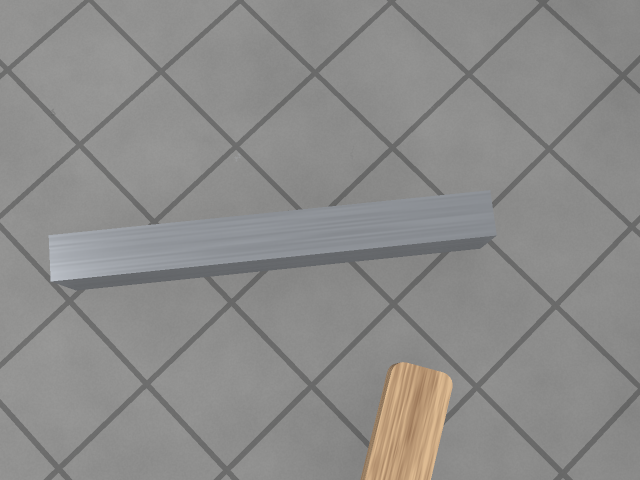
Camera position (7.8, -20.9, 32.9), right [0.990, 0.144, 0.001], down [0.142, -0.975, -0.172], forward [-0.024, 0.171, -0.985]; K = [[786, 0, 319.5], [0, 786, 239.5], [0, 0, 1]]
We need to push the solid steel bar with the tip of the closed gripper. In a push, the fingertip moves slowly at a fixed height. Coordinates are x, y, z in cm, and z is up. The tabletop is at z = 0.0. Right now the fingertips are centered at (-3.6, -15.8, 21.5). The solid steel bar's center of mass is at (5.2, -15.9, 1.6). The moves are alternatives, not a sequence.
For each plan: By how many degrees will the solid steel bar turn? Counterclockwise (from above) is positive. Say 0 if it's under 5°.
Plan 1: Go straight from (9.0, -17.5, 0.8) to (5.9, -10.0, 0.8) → 48
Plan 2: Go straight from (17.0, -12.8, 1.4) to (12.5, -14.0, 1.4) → 0
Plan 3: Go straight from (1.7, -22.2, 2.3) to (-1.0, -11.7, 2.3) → -39
